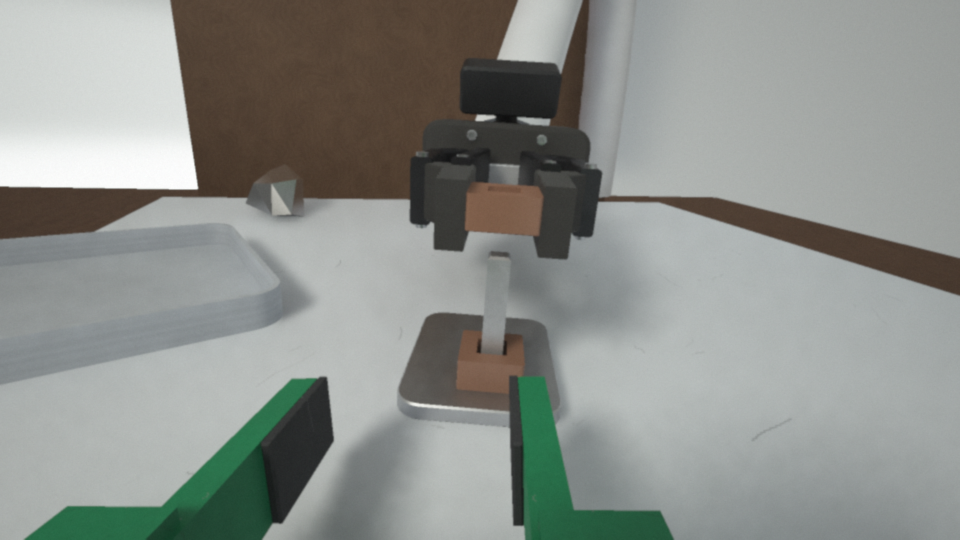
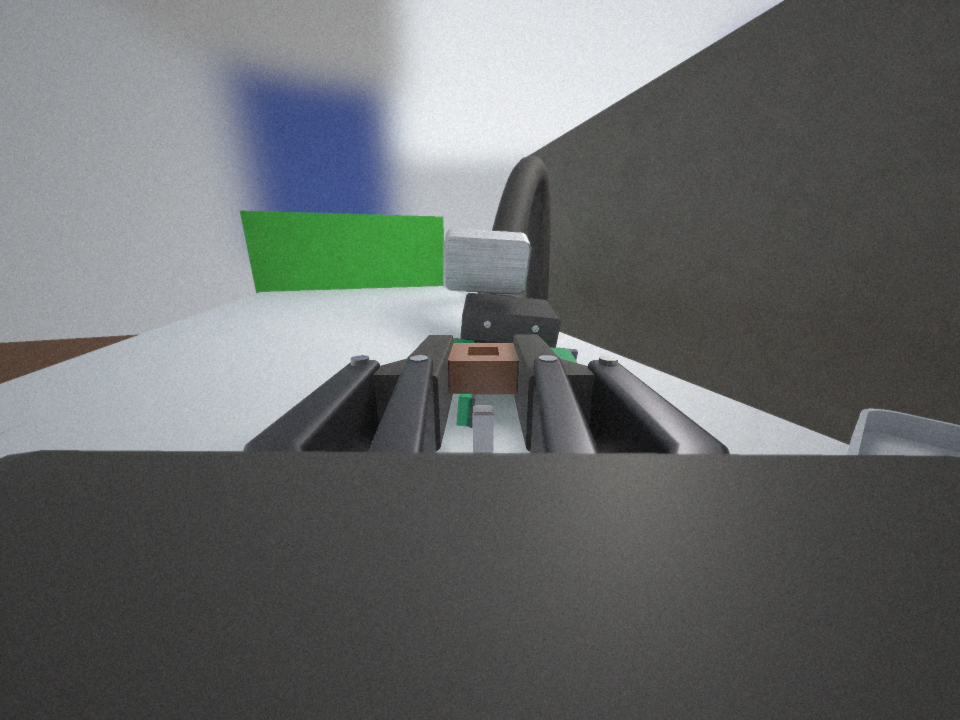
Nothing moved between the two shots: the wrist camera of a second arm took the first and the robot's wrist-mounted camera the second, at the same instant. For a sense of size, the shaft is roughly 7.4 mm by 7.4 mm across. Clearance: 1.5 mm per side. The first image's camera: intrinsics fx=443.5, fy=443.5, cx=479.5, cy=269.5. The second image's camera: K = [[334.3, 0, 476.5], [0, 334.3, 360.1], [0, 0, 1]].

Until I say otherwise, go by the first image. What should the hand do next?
It's lined up and straight, so guide it straight on.
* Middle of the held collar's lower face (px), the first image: (502, 225)
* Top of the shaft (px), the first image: (499, 254)
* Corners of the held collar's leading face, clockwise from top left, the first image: (469, 215), (534, 220), (539, 236), (464, 231)
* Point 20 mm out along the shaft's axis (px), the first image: (504, 193)
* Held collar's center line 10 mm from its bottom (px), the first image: (504, 193)
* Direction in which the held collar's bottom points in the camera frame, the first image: [-0.06, 0.94, 0.33]
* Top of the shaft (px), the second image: (483, 408)
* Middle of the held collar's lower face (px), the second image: (483, 382)
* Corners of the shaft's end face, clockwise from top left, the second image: (475, 405), (490, 405), (491, 412), (475, 412)
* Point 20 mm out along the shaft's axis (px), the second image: (483, 355)
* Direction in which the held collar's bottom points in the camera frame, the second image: [0.00, 0.95, 0.30]
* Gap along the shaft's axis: 9.9 mm
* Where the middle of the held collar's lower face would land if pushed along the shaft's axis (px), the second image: (483, 407)
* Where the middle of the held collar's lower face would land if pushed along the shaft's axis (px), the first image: (499, 254)
